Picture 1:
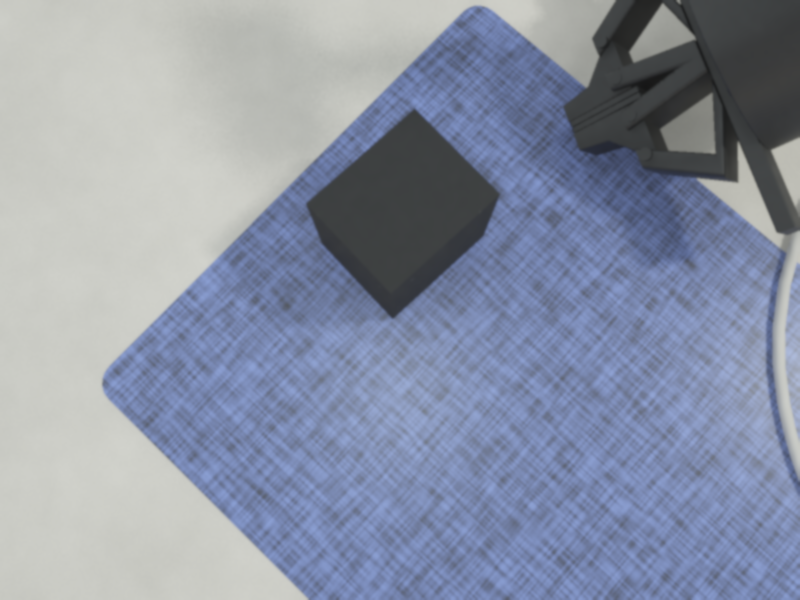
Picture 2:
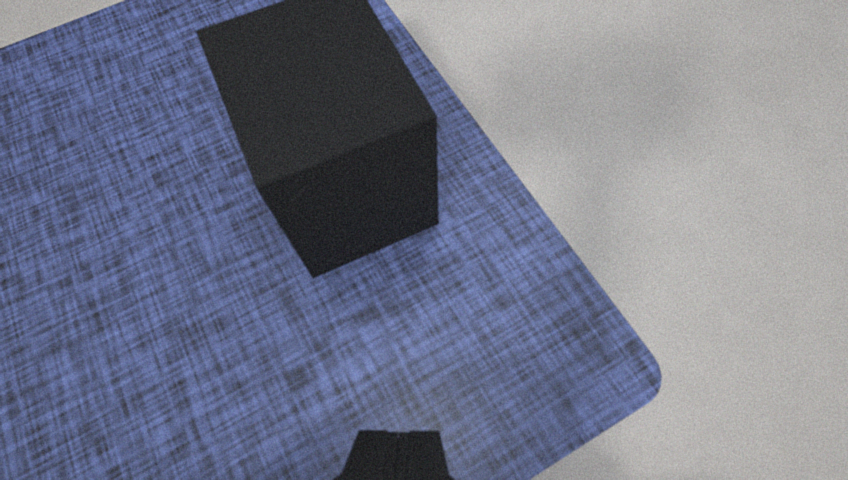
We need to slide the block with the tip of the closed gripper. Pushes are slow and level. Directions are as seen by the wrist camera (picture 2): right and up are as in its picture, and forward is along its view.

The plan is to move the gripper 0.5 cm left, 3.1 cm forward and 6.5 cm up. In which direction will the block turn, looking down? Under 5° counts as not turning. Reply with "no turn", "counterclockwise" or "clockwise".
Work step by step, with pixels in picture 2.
The push goes from [400, 457] to [388, 188].
In picture 2, it goes mostly up.
The center of mass is at [331, 138]. Projected to the push's height, it's at [343, 175].
The push's line passes right of the center of mass.
Pushing up, right of the center of mass, turns it counterclockwise.
Answer: counterclockwise
